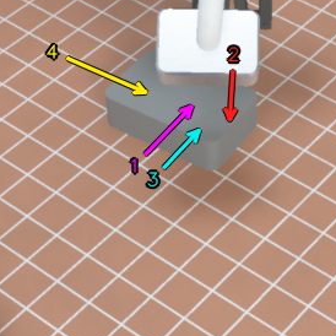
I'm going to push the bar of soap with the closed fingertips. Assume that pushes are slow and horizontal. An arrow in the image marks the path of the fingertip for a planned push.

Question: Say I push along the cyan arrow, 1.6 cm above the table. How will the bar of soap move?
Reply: It slides, and turns counterclockwise by about 20° (seen from above).
